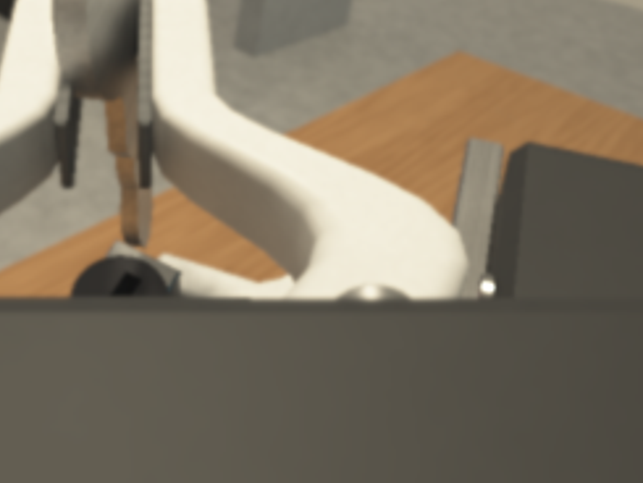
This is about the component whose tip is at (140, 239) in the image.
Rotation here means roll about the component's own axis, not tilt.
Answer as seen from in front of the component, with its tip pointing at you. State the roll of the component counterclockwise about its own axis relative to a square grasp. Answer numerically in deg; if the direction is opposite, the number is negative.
+13.4
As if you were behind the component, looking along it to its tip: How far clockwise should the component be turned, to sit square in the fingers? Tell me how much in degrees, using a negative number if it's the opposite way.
-13.4
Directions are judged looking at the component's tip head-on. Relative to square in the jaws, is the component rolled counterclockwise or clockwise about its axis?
counterclockwise
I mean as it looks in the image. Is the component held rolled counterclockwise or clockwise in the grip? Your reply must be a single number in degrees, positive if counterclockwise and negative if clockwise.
-13.4
